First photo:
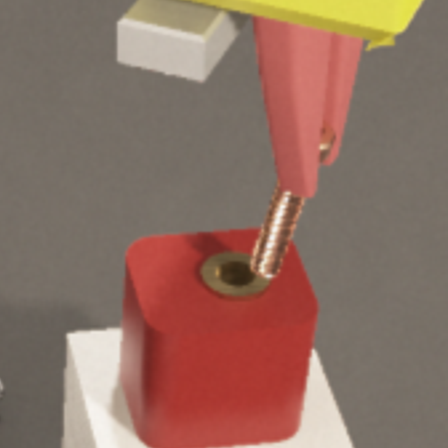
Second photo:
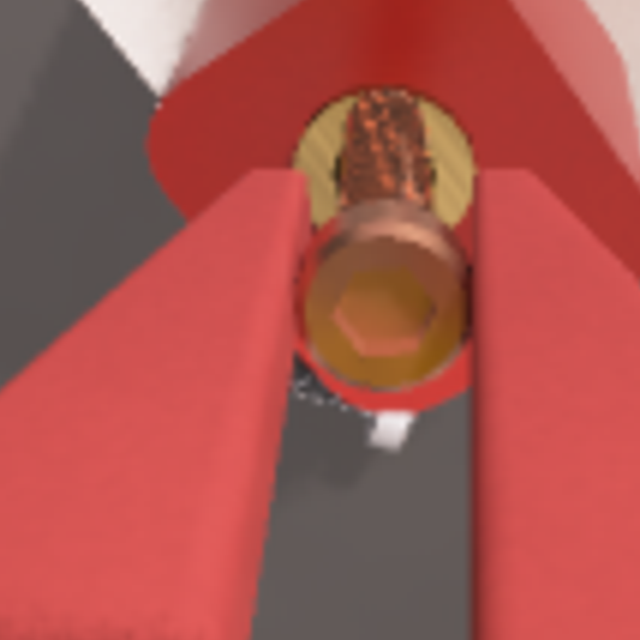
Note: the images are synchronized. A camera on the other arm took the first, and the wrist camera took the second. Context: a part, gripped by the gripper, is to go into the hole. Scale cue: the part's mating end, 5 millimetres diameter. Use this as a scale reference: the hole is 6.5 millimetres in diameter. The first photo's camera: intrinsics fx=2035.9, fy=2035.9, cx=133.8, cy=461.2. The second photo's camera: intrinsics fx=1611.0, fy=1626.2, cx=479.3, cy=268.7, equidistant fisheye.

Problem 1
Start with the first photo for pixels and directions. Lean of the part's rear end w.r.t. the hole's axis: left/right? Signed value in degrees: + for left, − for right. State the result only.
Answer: -8
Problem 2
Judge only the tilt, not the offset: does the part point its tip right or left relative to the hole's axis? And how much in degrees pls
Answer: left, 8°
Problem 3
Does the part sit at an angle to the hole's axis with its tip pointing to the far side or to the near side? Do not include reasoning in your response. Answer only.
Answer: far side
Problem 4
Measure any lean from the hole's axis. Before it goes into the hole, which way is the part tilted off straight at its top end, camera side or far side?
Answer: Camera side
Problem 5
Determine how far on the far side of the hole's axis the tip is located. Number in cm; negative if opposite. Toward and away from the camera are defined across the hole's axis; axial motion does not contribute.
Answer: -0.17
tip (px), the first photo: [264, 267]
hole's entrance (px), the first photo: [236, 273]
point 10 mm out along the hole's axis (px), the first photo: [241, 224]
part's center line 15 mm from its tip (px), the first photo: [287, 200]
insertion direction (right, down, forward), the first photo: [-0.05, 0.72, 0.70]
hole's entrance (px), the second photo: [384, 175]
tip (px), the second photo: [385, 127]
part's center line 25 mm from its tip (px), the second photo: [385, 272]
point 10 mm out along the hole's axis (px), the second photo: [375, 253]
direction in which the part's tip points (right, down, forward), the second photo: [-0.05, -0.34, 0.94]
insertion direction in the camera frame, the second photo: [0.00, -0.50, 0.87]
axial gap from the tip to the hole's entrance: 0.32 cm
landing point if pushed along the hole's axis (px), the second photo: [388, 105]
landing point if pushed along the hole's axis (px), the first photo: [262, 283]
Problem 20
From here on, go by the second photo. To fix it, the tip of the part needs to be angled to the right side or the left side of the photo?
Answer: It needs to be angled to the right side.
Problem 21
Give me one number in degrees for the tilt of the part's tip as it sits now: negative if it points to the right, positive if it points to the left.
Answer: +2°
